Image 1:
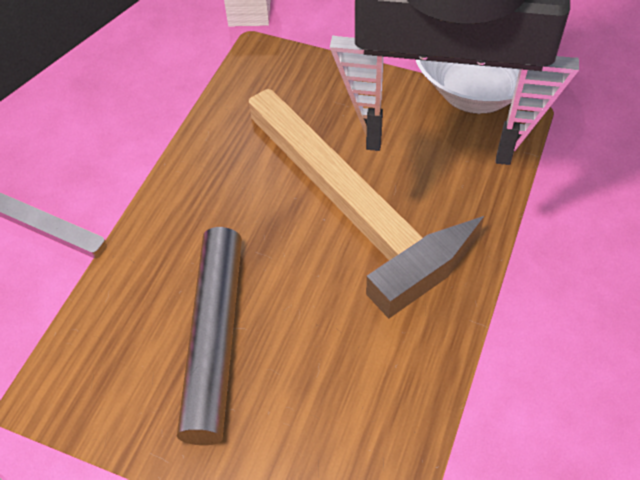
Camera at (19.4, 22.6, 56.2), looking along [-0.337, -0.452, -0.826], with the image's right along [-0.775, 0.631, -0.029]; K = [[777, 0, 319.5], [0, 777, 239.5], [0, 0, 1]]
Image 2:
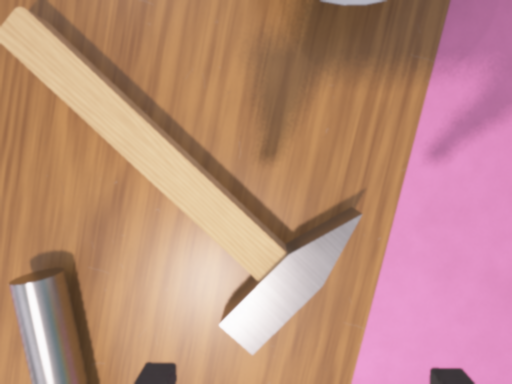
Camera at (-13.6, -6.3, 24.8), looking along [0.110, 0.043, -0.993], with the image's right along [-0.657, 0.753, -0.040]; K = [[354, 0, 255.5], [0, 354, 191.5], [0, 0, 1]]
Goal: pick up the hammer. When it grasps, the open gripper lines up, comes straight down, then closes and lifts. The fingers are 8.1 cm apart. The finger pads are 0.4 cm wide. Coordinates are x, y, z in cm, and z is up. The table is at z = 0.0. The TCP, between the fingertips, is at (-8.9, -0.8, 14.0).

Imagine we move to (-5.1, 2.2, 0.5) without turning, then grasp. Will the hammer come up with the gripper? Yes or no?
No
